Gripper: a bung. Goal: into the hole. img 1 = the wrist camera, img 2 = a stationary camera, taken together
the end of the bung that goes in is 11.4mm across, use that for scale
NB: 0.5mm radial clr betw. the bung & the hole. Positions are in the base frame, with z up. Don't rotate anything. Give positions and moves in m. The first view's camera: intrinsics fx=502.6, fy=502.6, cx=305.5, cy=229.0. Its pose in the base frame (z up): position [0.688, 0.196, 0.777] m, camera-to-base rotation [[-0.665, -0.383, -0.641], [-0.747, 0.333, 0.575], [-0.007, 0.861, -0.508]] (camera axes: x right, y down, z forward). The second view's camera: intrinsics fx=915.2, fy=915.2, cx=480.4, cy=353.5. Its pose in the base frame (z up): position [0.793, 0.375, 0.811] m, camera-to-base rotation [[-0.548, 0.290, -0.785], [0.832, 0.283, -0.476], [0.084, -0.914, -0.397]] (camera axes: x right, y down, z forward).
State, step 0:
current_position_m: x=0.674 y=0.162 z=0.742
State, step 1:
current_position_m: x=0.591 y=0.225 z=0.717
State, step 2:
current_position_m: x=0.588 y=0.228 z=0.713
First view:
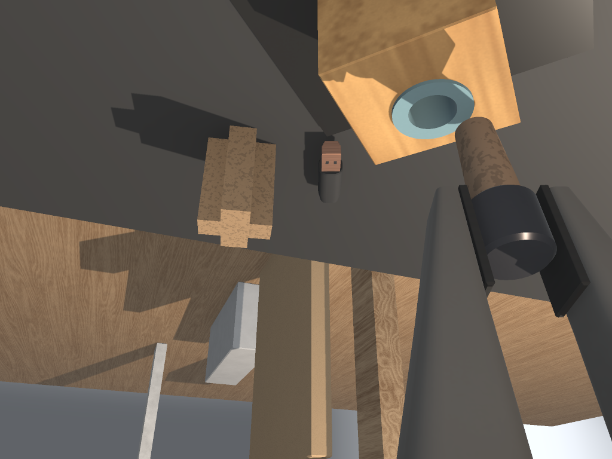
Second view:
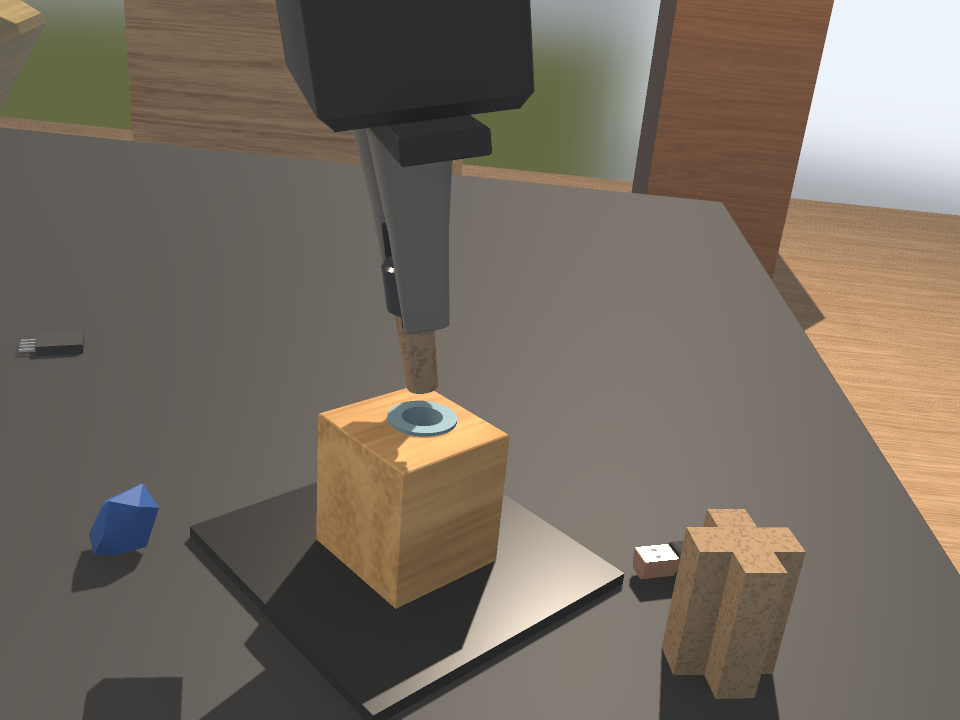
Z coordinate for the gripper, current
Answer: 0.713
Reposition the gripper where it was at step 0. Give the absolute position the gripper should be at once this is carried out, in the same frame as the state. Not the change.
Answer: x=0.674 y=0.162 z=0.742
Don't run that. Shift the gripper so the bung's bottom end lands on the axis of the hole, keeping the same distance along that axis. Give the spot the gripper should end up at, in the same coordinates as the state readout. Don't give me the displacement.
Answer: x=0.596 y=0.234 z=0.713
